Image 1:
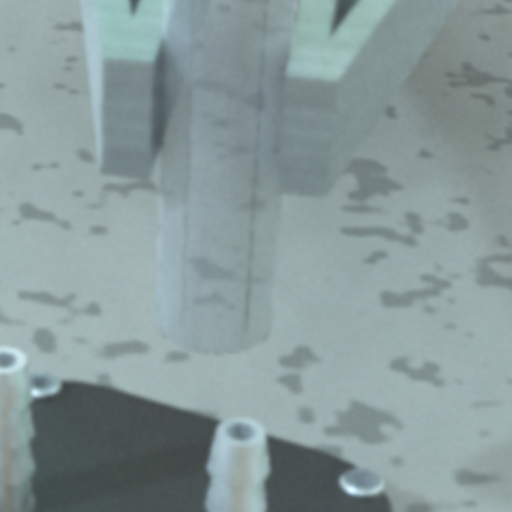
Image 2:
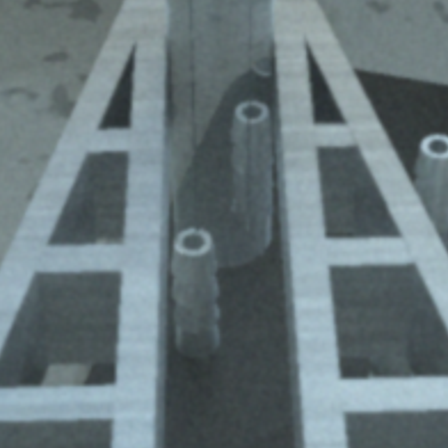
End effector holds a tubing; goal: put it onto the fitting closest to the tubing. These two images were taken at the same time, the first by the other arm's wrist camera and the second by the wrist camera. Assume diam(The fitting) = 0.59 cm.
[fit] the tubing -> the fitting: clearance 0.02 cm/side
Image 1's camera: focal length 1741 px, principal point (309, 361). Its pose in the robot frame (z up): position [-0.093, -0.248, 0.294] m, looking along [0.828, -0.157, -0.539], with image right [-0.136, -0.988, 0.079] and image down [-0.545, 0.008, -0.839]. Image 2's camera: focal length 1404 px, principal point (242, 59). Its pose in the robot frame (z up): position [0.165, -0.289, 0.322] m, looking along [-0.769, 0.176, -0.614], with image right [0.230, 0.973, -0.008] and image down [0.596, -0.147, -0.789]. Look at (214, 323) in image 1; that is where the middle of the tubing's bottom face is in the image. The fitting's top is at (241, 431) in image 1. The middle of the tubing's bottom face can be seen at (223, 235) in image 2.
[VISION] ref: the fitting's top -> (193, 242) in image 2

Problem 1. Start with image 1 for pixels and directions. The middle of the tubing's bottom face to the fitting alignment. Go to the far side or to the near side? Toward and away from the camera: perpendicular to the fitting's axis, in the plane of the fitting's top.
Near side
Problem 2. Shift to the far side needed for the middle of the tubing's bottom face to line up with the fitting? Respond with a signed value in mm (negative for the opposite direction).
-7
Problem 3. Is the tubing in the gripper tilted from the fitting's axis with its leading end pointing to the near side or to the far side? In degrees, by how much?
Far side, 1°
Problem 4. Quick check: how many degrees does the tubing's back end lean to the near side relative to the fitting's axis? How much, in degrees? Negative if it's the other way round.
1
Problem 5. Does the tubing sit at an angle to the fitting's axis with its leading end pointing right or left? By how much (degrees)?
Right, 1°
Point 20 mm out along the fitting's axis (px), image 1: (254, 249)
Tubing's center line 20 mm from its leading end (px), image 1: (223, 136)
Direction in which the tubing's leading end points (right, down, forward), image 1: [-0.07, 0.83, 0.55]
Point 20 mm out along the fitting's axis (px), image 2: (188, 119)
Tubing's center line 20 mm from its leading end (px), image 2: (221, 101)
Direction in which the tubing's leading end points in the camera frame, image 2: [0.00, 0.80, 0.60]
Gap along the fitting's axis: 8 mm
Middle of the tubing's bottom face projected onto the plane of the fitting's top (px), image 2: (224, 280)
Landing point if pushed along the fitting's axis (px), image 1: (210, 389)
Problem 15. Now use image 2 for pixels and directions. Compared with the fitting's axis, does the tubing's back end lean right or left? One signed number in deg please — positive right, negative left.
0
